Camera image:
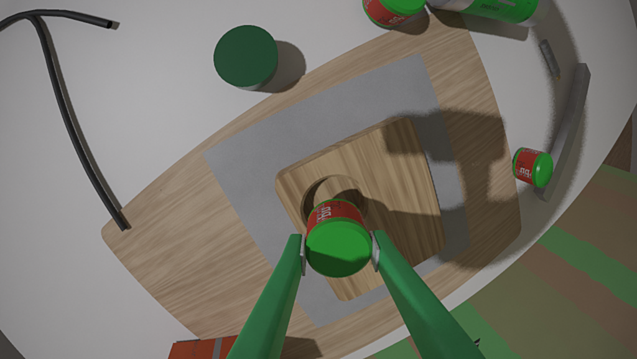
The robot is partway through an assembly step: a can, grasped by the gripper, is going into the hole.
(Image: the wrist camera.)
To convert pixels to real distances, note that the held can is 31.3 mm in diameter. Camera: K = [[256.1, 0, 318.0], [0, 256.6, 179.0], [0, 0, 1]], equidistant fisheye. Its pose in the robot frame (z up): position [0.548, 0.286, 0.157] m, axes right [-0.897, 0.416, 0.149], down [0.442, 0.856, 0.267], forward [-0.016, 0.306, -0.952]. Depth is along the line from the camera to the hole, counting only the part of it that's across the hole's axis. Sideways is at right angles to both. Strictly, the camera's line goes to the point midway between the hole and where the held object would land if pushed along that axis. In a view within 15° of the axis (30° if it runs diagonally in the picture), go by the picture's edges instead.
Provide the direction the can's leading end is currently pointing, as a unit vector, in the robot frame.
[-0.14, 0.05, -0.99]

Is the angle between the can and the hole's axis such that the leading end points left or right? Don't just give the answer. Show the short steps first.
Leading end at (335, 223)
30 mm back along its center line: (339, 251)
If it were straight, that would be at (348, 250)
The difference has a component of 9.2 px left
At about 2.18 px/mm, that's 9.2 / 2.18 = 4.2 mm
Its rear end leans asin(4.2 / 30) = 8° that way, so its leading end points right
=> right

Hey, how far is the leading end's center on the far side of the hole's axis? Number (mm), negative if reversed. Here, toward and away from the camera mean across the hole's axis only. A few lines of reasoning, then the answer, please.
Leading end at (335, 223), hole at (335, 208)
Gap along the axis ≈ 9.2 mm
Pushed straight in, it lands at (332, 216)
Its miss has a component of 5.9 px farther from the camera
Scale that way ≈ 1.51 px/mm
Offset = 5.9 / 1.51 = 3.9 mm
=> 3.9

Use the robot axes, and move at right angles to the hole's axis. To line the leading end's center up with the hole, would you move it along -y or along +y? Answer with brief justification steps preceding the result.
Move right ≈ 3.9 mm, along [-1.00, -0.03, 0.00]
Move farther from the camera ≈ -3.9 mm, along [-0.03, 1.00, 0.00]
y: 3.9 × -0.03 + -3.9 × 1.0 = -4.0 mm
=> -y

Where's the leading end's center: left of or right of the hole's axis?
left

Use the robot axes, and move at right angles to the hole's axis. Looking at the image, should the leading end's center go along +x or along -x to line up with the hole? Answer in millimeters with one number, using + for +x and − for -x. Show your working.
Move right ≈ 3.9 mm, along [-1.00, -0.03, 0.00]
Move farther from the camera ≈ -3.9 mm, along [-0.03, 1.00, 0.00]
x: 3.9 × -1.0 + -3.9 × -0.03 = -3.8 mm
=> -3.8

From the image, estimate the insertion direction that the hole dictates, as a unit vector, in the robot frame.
[0.00, 0.00, -1.00]

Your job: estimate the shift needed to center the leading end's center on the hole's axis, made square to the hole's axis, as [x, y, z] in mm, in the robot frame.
[-3.8, -4.0, 0.0]
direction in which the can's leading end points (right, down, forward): [0.00, -0.28, 0.96]
